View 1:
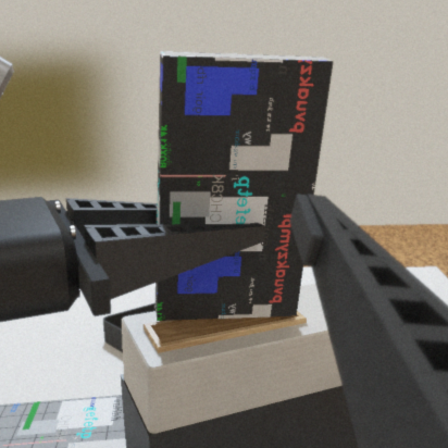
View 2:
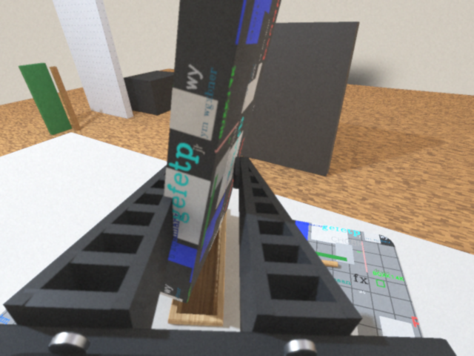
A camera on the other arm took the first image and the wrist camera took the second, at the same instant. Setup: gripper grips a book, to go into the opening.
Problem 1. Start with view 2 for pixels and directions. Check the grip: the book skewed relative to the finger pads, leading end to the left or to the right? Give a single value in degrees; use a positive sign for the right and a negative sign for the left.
-6

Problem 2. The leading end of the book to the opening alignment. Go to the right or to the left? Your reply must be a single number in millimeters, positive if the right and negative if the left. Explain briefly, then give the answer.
Leading end at (199, 241), opening at (204, 247)
Gap along the axis ≈ 3.5 mm
Pushed straight in, it lands at (199, 246)
Its miss has a component of 5.5 px to the left
Scale that way ≈ 1.97 px/mm
Offset = 5.5 / 1.97 = 2.8 mm
Answer: 2.8

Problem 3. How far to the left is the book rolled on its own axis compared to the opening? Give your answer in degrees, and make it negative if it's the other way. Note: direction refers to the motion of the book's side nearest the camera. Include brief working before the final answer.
Across its leading end, its midline runs from (187, 237) to (211, 245)
Matched to the opening, that would run from (187, 239) to (212, 243)
So it's rolled about 14° to the left
Answer: 14

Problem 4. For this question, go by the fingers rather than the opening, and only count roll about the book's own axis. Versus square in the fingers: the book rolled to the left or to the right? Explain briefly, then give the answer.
Across its leading end, its midline runs from (187, 237) to (211, 245)
Square in the fingers, that would run from (187, 239) to (212, 243)
So it's rolled about 14° to the left
Answer: left

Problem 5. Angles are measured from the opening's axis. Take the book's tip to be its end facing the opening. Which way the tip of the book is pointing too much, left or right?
It points too much to the left.

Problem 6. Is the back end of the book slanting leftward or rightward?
It slants rightward.

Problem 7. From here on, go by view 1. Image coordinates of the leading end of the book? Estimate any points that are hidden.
(225, 310)

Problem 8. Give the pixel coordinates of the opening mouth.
(226, 320)

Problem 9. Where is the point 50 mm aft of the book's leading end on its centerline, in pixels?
(233, 210)

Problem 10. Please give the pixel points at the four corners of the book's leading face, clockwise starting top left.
(154, 305), (288, 301), (296, 316), (156, 320)

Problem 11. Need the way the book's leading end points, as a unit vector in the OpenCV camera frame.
[-0.05, 0.91, 0.41]

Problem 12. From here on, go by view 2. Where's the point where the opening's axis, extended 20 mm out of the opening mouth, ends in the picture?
(208, 218)

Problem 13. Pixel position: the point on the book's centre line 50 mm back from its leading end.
(217, 154)

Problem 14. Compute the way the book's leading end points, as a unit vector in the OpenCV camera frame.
[-0.22, 0.82, 0.52]

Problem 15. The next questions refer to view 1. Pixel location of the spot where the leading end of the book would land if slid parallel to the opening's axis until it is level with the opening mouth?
(225, 317)

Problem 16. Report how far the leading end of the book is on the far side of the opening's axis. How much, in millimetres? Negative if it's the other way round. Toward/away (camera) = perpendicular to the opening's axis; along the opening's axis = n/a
2.9
